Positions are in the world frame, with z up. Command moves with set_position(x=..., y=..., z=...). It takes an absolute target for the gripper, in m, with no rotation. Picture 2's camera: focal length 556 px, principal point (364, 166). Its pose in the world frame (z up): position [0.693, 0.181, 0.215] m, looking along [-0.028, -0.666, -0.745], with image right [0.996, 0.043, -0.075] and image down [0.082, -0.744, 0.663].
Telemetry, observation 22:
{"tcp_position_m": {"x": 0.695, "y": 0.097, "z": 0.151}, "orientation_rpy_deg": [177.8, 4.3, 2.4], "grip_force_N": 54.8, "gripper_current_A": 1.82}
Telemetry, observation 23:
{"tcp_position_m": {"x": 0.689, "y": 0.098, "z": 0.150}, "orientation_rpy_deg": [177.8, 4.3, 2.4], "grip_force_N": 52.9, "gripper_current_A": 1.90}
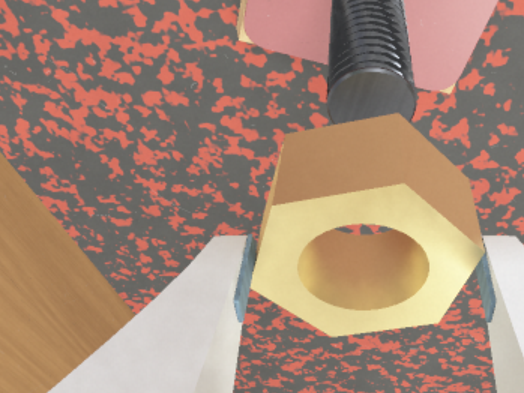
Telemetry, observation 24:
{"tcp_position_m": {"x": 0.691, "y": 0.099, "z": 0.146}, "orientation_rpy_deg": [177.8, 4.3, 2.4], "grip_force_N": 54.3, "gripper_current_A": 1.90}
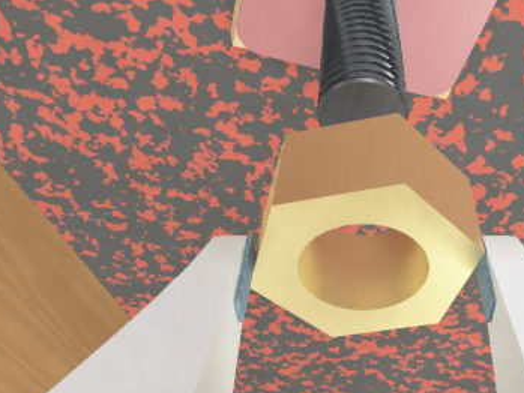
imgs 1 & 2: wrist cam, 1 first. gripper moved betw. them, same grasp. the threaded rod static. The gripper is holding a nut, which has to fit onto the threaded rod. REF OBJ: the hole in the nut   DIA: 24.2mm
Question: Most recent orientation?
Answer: [177.8, 4.3, 2.4]

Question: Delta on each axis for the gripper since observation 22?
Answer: {"x": -0.004, "y": 0.002, "z": -0.005}

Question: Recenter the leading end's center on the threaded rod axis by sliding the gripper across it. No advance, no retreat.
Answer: set_position(x=0.691, y=0.097, z=0.146)
